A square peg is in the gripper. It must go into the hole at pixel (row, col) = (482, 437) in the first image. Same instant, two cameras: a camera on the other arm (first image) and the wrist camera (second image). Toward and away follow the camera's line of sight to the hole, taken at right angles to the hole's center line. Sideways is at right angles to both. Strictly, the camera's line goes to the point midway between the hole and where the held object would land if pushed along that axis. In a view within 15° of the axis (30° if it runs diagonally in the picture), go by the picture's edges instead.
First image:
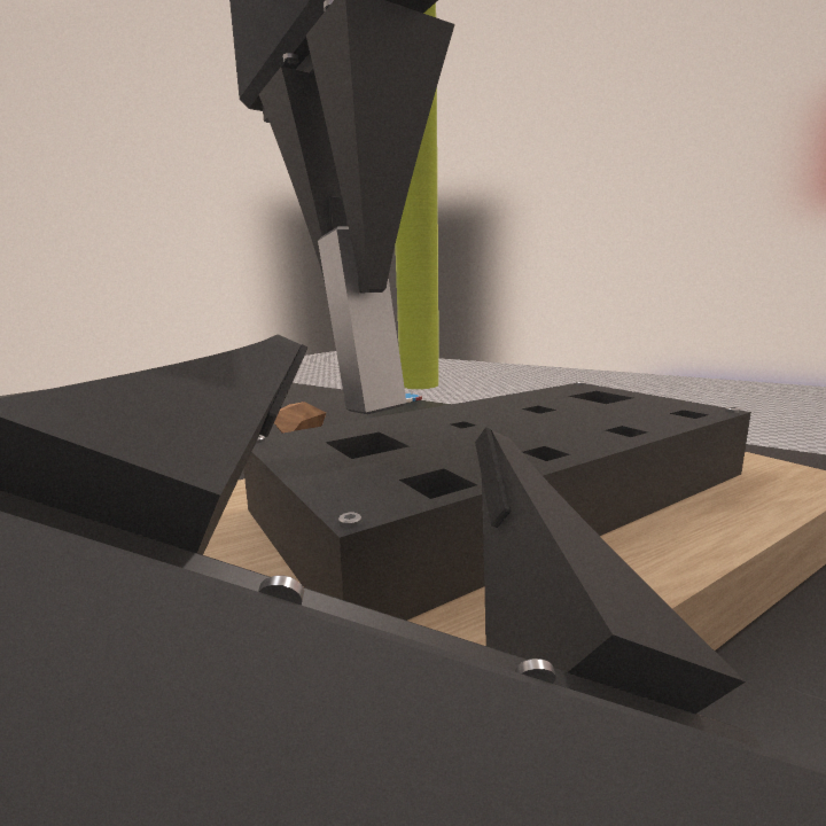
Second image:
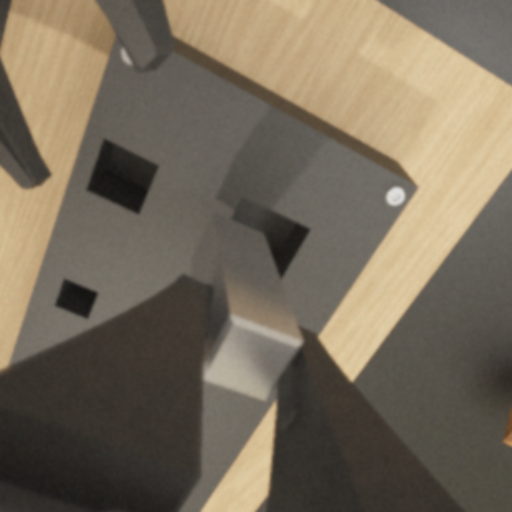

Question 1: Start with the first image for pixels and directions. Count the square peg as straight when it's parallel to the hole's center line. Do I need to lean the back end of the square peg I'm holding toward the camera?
Yes.

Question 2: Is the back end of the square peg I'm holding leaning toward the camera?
No.

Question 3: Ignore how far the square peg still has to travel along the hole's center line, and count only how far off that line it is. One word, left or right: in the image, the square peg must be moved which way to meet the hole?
right

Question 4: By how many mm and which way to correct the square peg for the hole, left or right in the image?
20 mm right

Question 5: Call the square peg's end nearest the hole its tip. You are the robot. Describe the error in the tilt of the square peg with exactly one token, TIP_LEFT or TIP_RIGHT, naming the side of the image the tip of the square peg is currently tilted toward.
TIP_RIGHT

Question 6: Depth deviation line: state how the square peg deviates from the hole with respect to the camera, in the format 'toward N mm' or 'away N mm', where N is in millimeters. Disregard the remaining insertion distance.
away 30 mm

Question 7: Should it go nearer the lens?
Yes
